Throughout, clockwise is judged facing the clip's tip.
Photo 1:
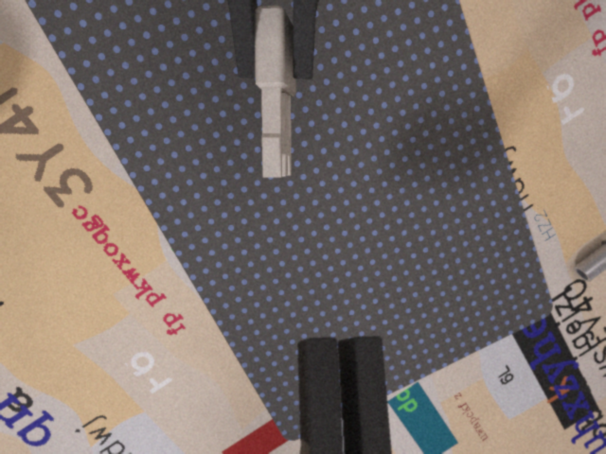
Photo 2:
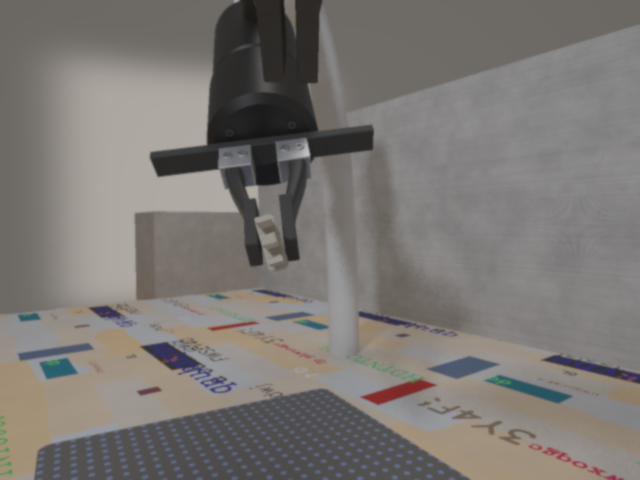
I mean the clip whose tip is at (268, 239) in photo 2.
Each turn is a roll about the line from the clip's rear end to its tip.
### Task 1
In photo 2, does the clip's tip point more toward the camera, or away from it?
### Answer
toward

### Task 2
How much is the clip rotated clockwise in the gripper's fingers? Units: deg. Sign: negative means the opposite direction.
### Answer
-9

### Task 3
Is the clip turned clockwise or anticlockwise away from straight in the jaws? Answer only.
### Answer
anticlockwise
